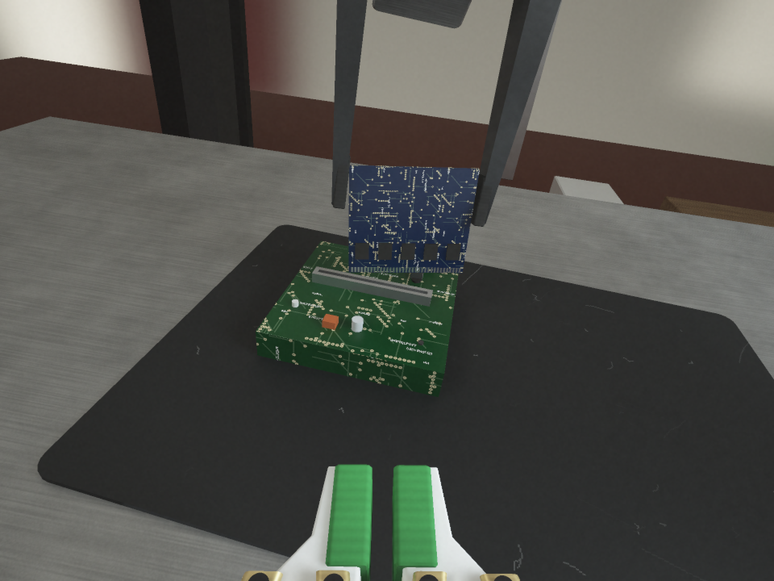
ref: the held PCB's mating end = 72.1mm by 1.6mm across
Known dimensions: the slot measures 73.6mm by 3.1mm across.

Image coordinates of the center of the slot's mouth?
(372, 281)
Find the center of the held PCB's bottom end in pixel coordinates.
(406, 272)
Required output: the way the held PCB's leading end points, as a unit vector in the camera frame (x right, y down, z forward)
[-0.05, 0.83, 0.55]
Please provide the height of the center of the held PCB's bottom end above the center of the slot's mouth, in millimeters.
13 mm
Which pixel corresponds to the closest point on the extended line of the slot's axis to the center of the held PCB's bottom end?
(374, 265)
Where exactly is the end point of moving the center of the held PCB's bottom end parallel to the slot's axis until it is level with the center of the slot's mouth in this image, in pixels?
(403, 288)
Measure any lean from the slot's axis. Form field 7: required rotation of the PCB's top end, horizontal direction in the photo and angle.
Right, 3°
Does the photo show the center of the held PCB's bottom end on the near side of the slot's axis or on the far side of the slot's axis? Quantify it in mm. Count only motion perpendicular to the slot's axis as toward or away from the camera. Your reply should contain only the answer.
near side, 4 mm
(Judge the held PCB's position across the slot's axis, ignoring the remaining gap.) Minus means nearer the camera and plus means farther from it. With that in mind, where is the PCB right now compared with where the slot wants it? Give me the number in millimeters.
-4 mm
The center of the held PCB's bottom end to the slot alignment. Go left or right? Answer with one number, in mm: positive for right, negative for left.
-21
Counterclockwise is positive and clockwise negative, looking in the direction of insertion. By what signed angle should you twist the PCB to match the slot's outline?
-16°
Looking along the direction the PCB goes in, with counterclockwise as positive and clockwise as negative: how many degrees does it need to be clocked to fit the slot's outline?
-16°
